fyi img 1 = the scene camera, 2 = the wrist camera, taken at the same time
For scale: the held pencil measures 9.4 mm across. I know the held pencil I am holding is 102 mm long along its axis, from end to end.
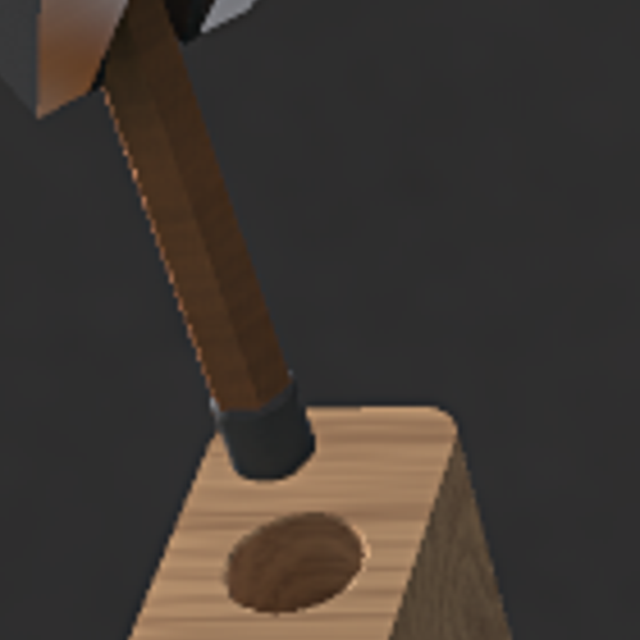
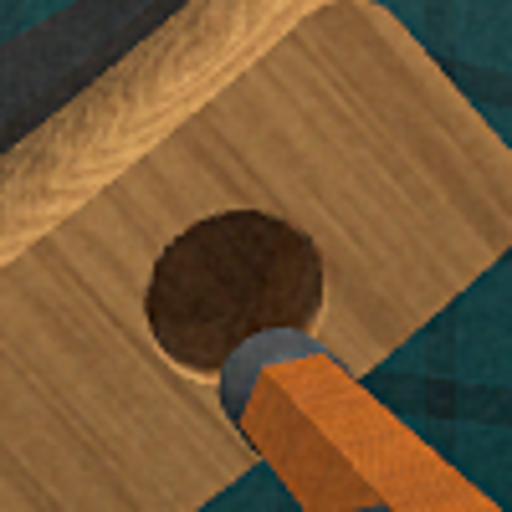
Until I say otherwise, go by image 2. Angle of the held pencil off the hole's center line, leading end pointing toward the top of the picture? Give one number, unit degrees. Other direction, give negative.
-4
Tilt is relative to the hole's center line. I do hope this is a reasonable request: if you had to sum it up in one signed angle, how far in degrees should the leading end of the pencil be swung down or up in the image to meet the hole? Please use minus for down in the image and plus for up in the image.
+4°
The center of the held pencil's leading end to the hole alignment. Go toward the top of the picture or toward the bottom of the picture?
Up
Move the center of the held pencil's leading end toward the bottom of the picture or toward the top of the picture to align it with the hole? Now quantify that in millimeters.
3 mm up
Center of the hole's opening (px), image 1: x=294, y=562
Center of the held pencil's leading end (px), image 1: x=276, y=460
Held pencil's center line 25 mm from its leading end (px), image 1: x=211, y=271
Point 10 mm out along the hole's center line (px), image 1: x=273, y=495
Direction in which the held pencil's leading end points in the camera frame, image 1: [0.30, 0.74, 0.60]
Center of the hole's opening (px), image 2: x=236, y=298
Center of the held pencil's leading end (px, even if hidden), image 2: x=274, y=380
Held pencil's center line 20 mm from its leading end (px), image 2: x=329, y=440
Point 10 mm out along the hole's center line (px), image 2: x=257, y=327
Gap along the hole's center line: 16 mm
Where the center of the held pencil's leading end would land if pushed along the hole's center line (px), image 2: x=238, y=329
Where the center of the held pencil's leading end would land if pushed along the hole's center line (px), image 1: x=311, y=572
